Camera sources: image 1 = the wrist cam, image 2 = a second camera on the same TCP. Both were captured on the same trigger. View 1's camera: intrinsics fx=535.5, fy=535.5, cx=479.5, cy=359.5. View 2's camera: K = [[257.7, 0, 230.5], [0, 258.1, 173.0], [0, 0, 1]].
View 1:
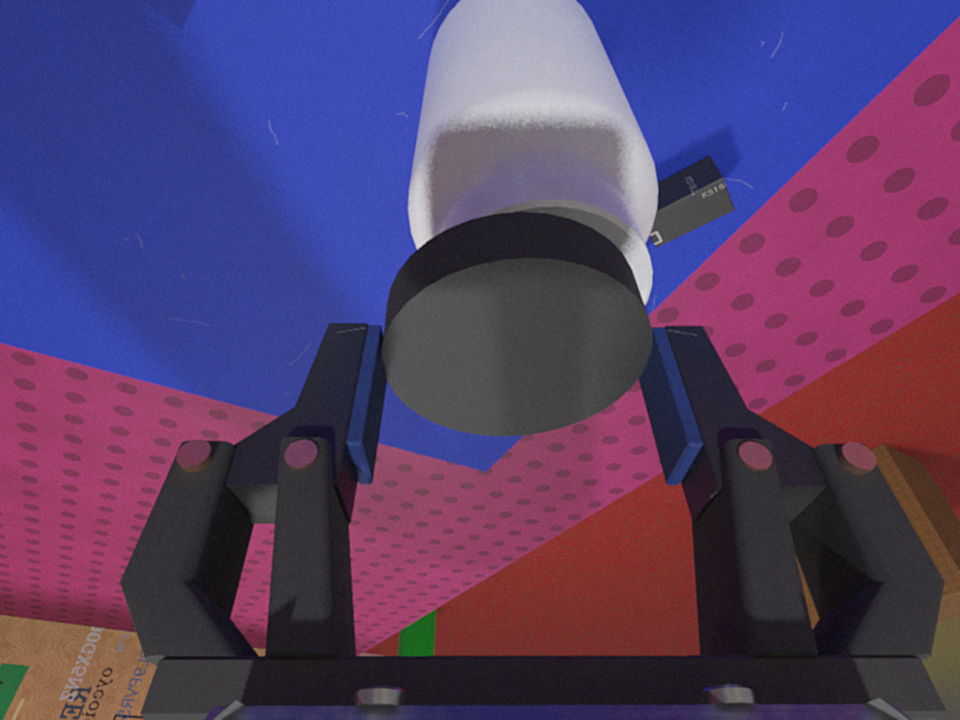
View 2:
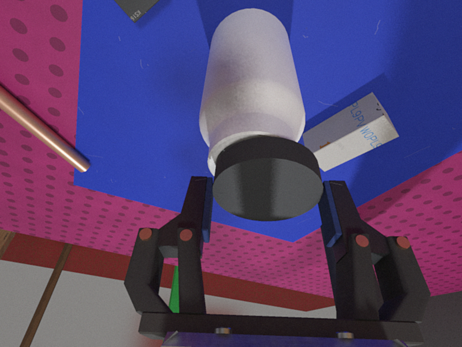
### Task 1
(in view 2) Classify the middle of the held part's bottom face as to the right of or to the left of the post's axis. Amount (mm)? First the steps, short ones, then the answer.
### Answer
Leading end at x=265, y=173, post at x=252, y=165
Gap along the axis ≈ 5.2 mm
Pushed straight on, it lands at x=265, y=165
Its miss has a component of 12.9 px to the right
Scale that way ≈ 2.0 px/mm
Offset = 12.9 / 2.0 = 6.4 mm
So: 6.4 mm right
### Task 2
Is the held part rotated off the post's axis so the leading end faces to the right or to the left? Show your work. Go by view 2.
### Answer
Leading end at x=265, y=173
10 mm back along its center line: x=266, y=190
If it were straight, that would be at x=267, y=190
The difference has a component of 0.7 px to the left
At about 2.17 px/mm, that's 0.7 / 2.17 = 0.3 mm
Its rear end leans asin(0.3 / 10) = 2° that way, so its leading end points to the right
So: right
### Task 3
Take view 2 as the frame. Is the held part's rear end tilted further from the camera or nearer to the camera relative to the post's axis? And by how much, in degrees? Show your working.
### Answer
Leading end at x=265, y=173
10 mm back along its center line: x=266, y=190
If it were straight, that would be at x=267, y=190
The difference has a component of 0.3 px nearer to the camera
At about 1.21 px/mm, that's 0.3 / 1.21 = 0.2 mm
Its rear end leans asin(0.2 / 10) = 1° that way, so its leading end points further from the camera
So: 1° nearer
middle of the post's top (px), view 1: x=541, y=298
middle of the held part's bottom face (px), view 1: x=511, y=317
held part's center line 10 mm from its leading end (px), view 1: x=515, y=354
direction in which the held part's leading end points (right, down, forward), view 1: [-0.04, -0.76, 0.65]
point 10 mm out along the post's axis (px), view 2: x=252, y=182
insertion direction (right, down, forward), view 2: [0.03, -0.79, 0.61]
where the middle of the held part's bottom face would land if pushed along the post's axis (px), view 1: x=510, y=299
